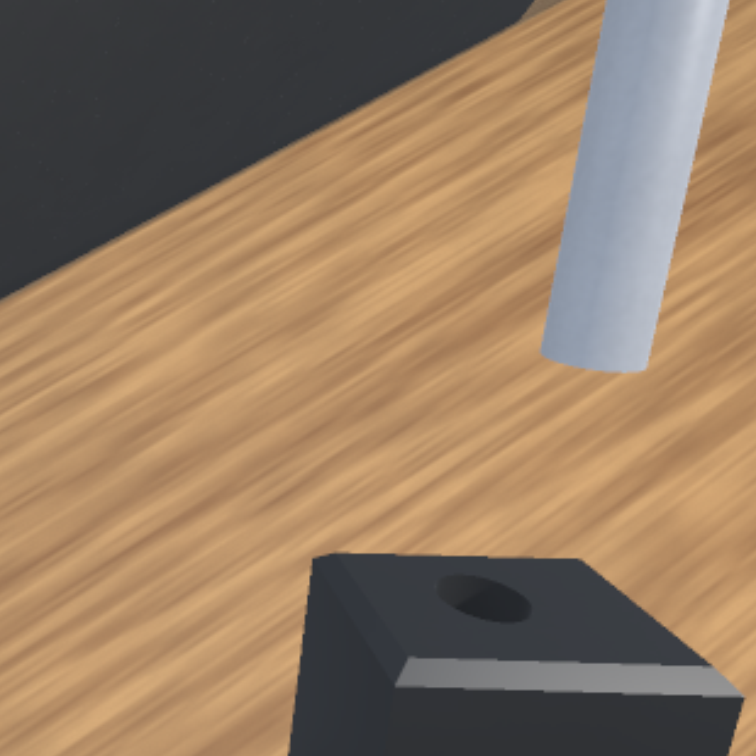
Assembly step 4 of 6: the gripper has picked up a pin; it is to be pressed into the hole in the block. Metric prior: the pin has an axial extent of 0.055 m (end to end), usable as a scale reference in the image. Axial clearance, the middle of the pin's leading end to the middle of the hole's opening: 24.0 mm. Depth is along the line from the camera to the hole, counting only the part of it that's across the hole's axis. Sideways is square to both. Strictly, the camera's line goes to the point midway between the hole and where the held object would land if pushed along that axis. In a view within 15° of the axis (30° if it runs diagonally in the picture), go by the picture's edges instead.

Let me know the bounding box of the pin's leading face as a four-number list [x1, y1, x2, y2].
[540, 347, 646, 372]
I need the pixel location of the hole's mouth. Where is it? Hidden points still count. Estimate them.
(482, 597)
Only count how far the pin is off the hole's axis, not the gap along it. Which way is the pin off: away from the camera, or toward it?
toward
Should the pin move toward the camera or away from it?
away
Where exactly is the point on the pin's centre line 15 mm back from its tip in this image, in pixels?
(631, 168)
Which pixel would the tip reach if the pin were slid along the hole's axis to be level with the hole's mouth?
(537, 622)
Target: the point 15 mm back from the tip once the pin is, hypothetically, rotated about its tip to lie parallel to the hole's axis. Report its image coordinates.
(631, 168)
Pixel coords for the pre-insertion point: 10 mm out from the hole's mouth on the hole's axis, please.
(501, 498)
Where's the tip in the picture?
(591, 359)
